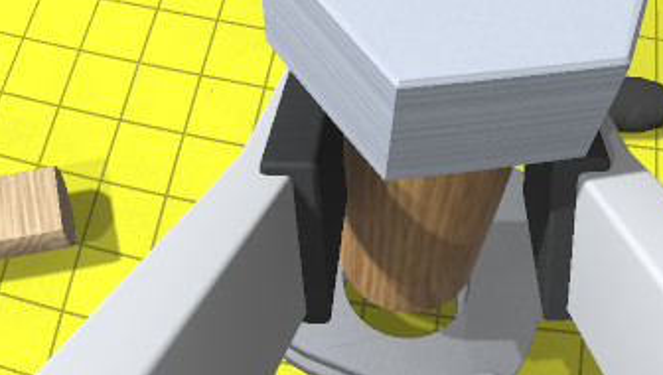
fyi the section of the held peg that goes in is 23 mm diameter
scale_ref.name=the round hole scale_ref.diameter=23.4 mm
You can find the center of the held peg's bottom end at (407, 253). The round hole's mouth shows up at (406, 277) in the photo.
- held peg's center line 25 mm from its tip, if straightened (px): (419, 201)
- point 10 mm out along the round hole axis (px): (411, 261)
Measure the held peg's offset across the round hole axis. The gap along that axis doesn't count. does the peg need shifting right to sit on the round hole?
yes
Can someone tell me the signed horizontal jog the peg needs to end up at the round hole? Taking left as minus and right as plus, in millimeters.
+1.0 mm
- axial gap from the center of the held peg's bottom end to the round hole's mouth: 12.8 mm
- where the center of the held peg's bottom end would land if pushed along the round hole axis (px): (401, 274)
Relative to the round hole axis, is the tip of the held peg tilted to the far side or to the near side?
near side
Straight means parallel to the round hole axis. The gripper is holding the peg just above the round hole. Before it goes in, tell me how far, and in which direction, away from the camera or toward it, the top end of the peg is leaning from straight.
4 degrees, away from the camera
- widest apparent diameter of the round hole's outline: 128 px
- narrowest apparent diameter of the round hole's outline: 119 px
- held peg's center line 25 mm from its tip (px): (420, 190)
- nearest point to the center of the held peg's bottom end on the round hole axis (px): (412, 256)
